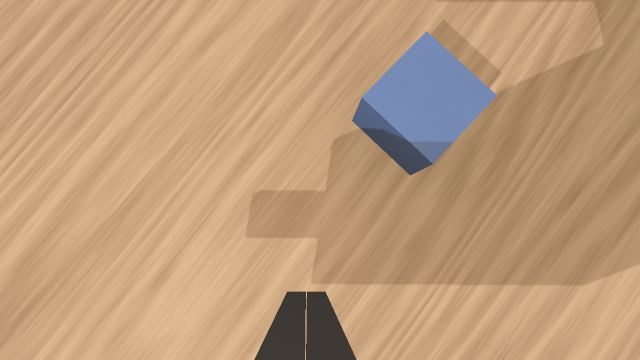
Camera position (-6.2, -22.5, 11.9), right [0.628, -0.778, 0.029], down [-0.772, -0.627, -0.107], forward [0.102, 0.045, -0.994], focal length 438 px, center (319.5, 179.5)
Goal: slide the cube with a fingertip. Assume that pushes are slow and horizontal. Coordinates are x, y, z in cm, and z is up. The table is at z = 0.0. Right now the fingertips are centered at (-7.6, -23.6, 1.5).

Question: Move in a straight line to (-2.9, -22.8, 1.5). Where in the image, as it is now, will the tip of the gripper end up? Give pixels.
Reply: (400, 129)

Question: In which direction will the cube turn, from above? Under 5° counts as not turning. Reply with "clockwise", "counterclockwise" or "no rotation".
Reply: no rotation
